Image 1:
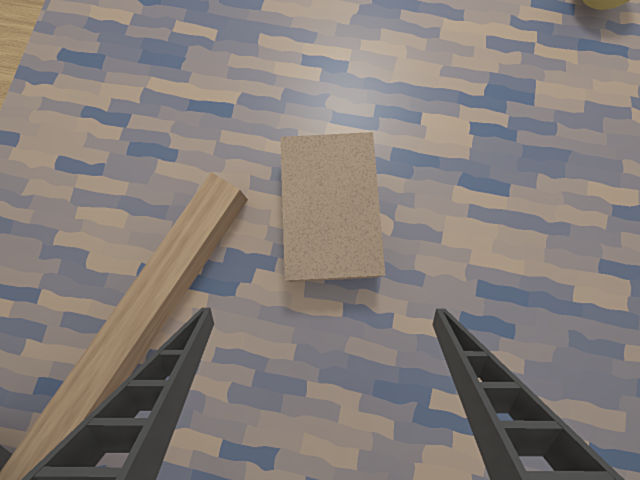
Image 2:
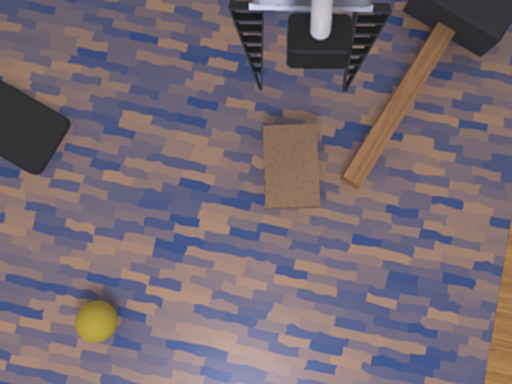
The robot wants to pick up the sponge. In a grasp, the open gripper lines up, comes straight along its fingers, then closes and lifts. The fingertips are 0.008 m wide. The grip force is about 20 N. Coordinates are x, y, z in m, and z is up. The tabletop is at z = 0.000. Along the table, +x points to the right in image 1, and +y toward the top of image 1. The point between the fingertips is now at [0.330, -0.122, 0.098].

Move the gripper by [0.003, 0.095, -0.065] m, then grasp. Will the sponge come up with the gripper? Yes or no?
No
